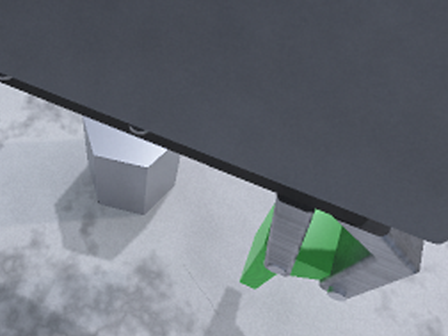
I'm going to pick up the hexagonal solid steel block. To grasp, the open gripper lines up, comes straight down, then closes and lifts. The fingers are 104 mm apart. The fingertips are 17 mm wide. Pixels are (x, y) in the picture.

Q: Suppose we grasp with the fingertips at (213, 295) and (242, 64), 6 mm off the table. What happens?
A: The fingers miss it, and close on air.
